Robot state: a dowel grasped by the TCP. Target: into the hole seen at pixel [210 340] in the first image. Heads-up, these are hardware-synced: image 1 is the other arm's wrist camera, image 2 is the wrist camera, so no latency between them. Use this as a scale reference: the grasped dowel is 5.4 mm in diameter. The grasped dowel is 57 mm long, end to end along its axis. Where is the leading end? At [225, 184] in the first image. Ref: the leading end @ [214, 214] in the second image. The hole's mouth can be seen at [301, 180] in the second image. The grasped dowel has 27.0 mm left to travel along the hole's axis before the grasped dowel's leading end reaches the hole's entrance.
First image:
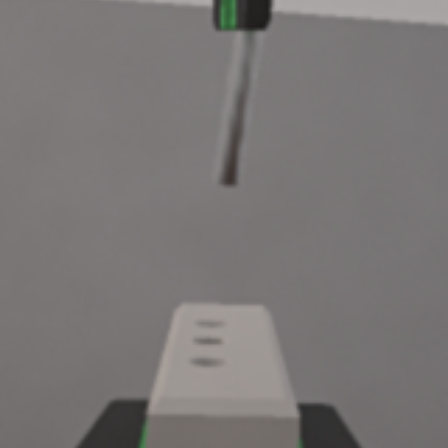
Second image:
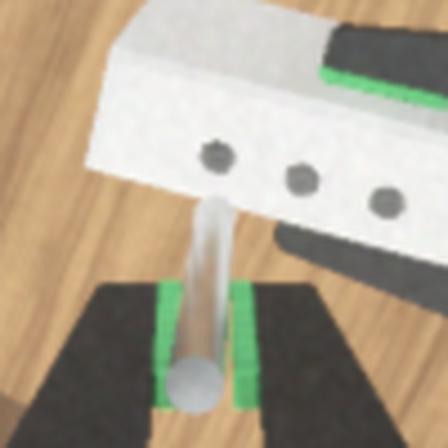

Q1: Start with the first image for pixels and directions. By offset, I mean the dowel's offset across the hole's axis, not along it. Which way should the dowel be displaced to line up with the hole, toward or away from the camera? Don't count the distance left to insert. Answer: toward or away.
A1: toward
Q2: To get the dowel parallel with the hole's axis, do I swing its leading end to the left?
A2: no
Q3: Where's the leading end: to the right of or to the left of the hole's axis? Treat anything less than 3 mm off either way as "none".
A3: none
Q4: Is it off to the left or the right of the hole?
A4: right
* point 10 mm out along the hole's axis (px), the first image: [211, 284]
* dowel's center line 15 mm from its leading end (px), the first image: [238, 102]
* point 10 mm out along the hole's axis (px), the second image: [298, 204]
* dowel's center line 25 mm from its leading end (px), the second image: [207, 272]
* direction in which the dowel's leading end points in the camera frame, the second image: [0.06, -0.13, 0.99]
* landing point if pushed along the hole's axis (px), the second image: [234, 148]
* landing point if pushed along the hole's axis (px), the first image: [222, 326]
